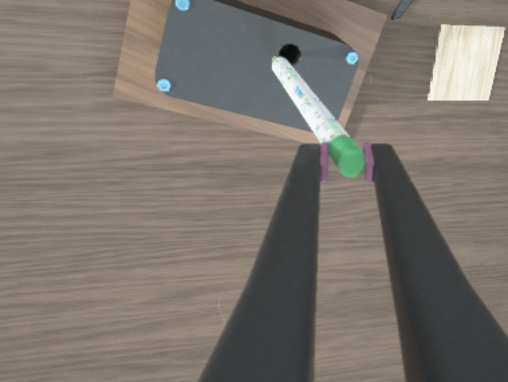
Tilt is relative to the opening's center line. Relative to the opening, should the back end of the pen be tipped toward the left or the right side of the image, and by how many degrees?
Toward the left side, 2 degrees
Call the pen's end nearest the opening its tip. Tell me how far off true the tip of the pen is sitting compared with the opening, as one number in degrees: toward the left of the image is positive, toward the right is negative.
2°
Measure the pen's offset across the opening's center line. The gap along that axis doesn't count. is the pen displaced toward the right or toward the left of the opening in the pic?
toward the left
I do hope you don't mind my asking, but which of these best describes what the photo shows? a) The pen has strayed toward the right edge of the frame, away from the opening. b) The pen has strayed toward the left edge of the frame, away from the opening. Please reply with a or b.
b
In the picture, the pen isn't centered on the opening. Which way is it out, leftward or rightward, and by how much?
Leftward, 8.6 mm
